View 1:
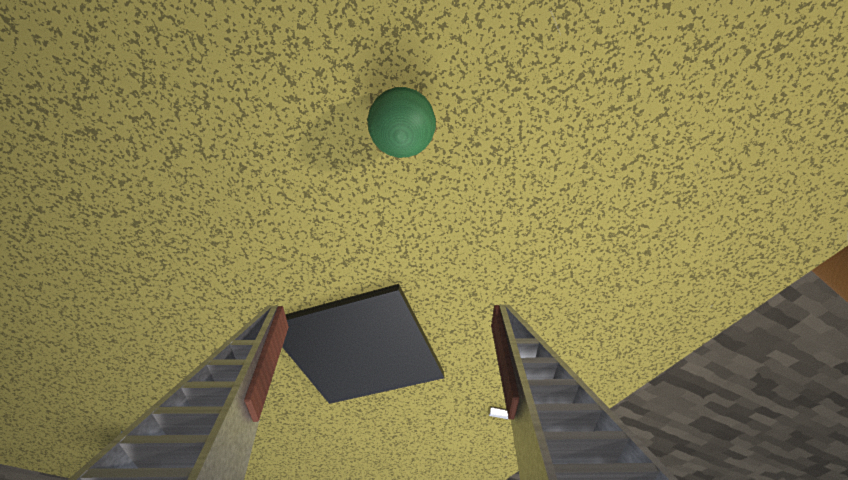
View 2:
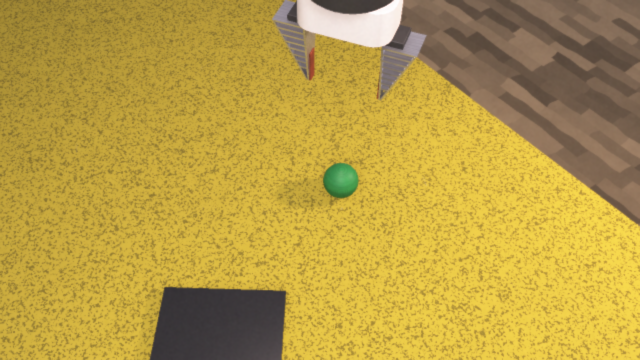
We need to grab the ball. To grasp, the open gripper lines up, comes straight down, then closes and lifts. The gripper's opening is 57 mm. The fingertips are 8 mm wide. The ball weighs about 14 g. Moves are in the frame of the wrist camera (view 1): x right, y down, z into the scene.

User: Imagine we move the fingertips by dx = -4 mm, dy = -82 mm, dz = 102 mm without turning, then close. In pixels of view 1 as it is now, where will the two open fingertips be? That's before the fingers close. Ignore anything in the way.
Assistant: (342, 121) and (453, 121)

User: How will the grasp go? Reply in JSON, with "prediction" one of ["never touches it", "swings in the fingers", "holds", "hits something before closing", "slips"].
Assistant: {"prediction": "holds"}

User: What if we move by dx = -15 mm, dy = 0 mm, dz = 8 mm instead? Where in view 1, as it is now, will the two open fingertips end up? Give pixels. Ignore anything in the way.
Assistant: (244, 311) and (438, 310)

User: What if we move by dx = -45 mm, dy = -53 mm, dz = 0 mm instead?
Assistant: (123, 125) and (330, 125)

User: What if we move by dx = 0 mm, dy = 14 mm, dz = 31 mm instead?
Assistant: (314, 340) and (478, 339)

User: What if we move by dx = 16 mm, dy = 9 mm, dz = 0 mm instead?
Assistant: (345, 350) and (551, 349)

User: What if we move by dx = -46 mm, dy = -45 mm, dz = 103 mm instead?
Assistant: (259, 192) and (370, 192)

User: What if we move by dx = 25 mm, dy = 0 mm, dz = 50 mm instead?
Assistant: (390, 293) and (535, 293)

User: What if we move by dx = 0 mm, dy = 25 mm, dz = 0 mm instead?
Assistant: (286, 405) and (492, 404)
